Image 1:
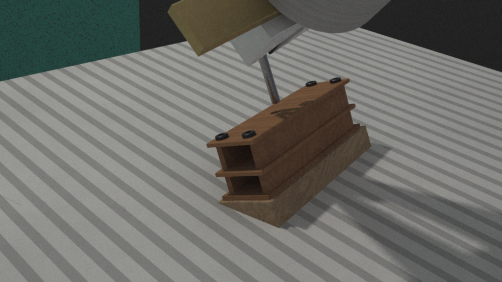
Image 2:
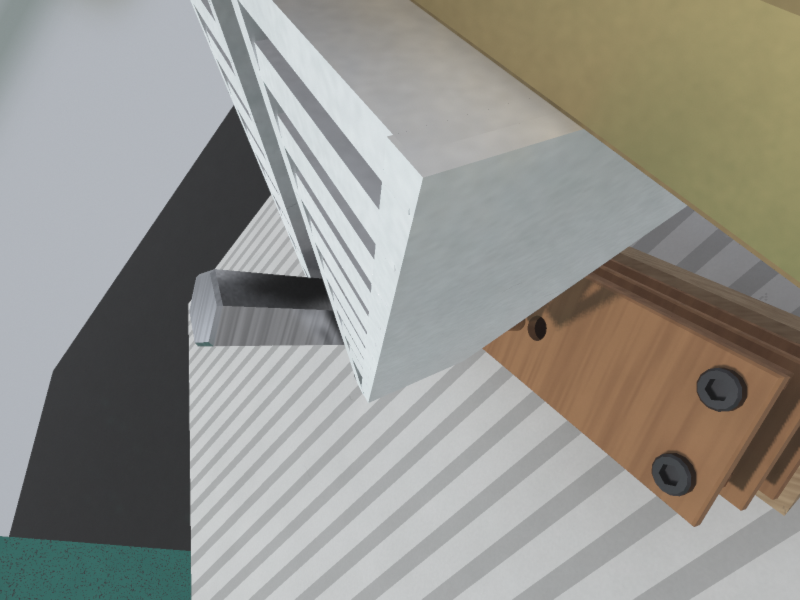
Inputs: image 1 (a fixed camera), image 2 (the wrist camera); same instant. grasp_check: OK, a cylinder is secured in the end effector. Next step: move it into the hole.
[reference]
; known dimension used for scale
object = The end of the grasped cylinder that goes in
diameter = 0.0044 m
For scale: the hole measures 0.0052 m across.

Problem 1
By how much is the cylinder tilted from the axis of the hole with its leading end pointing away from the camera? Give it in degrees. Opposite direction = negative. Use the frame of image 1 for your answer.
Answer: 8

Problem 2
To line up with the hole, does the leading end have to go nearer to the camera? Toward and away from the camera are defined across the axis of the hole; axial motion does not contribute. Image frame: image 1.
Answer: Yes

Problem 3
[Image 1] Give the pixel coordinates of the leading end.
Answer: (276, 102)

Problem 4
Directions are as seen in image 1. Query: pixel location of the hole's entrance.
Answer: (275, 112)

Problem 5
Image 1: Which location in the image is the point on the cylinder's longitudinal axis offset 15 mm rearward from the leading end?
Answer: (267, 74)

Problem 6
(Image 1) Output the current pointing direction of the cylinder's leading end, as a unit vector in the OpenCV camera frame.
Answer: [0.28, 0.88, 0.38]

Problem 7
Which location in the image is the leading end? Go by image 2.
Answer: (517, 320)

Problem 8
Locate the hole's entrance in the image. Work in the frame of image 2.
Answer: (536, 328)

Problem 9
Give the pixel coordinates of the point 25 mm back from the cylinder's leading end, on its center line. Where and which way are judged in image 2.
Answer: (428, 316)

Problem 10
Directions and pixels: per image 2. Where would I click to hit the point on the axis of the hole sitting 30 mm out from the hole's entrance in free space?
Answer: (415, 324)

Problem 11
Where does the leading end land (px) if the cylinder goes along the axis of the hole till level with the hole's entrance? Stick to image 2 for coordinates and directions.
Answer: (533, 320)

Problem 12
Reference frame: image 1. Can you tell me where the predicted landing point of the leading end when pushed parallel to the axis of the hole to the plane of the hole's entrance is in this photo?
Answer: (278, 111)
